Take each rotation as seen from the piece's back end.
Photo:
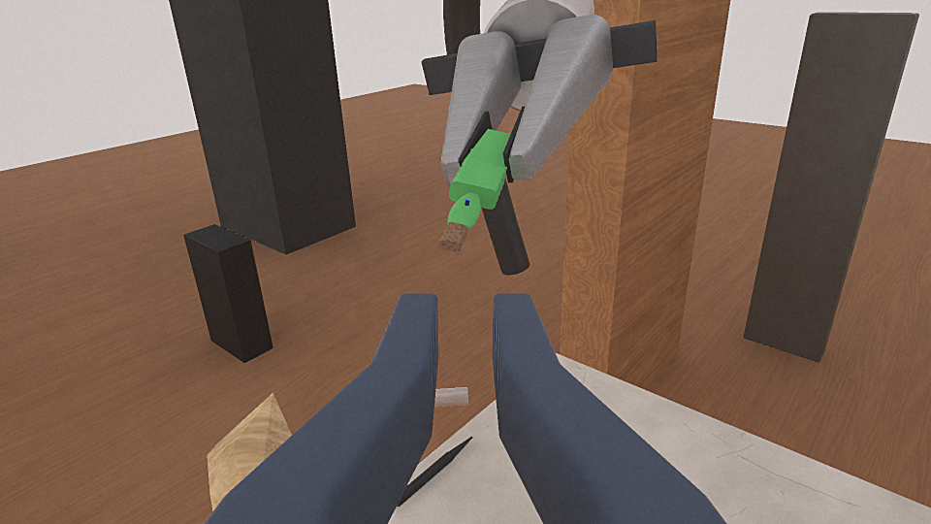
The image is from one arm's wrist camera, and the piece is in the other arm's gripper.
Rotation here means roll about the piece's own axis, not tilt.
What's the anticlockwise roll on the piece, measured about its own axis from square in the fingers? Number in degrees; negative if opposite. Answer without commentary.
+19.6

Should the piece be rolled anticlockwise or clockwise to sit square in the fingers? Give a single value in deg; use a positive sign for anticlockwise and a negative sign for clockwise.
-19.6
